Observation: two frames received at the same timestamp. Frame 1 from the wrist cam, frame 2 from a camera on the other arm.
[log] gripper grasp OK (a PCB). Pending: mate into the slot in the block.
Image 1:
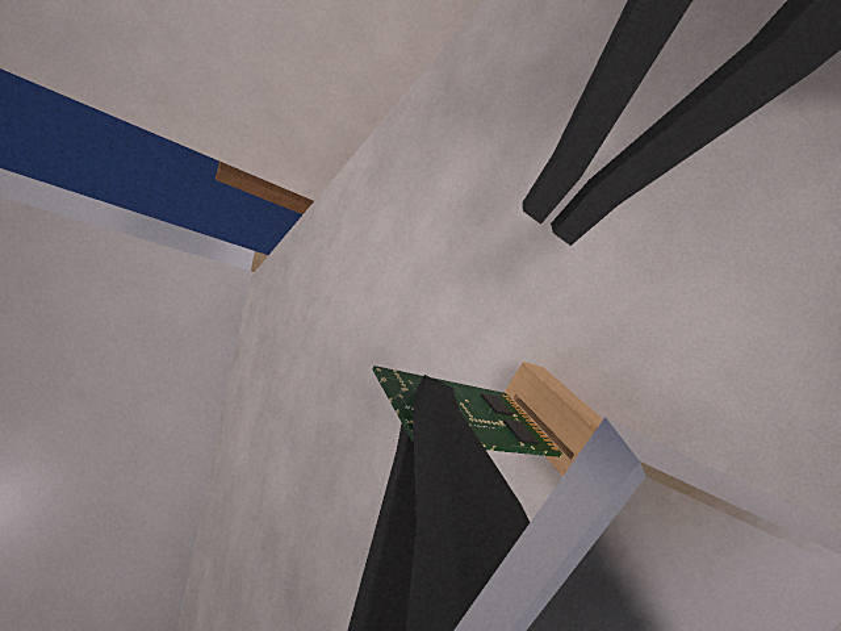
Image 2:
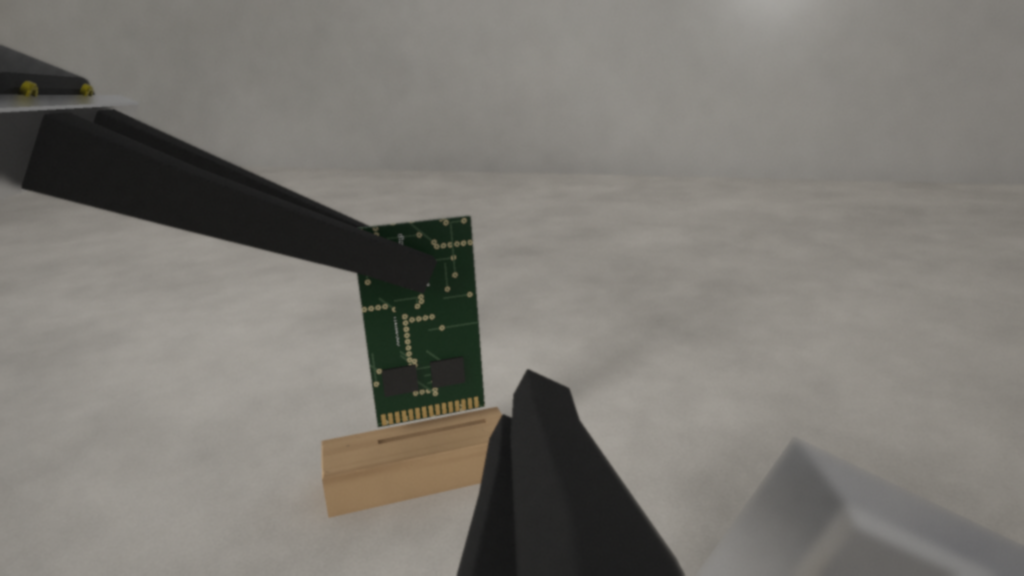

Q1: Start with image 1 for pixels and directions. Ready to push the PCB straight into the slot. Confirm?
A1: Yes. It's lined up and straight, so slide it straight in.
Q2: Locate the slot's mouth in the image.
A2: (540, 424)
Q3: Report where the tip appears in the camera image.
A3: (531, 422)
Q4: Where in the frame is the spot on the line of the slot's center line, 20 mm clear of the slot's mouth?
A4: (502, 417)
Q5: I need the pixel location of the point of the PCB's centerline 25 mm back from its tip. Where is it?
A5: (480, 414)
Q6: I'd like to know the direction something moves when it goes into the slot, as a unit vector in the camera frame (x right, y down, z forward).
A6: [0.80, 0.25, 0.55]
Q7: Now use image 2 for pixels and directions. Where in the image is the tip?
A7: (432, 416)
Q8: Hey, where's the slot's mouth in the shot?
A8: (433, 431)
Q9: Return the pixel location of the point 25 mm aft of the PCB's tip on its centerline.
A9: (424, 339)
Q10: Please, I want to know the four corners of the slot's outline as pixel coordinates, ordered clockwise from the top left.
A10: (377, 440), (485, 418), (487, 422), (378, 444)
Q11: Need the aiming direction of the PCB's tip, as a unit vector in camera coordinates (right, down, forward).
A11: [0.05, 0.95, 0.31]
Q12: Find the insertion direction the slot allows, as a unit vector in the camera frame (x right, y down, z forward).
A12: [0.05, 0.95, 0.31]
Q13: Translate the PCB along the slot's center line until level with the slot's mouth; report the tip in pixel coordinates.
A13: (433, 430)
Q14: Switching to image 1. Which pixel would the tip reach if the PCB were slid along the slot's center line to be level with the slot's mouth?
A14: (540, 424)
